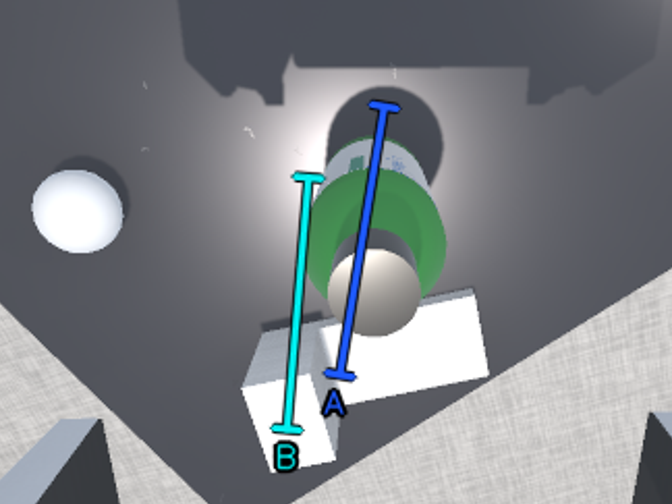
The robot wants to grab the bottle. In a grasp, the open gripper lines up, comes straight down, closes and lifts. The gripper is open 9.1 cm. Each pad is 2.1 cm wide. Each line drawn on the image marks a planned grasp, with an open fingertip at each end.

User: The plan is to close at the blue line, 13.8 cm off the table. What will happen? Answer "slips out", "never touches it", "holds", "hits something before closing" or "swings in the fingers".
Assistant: holds
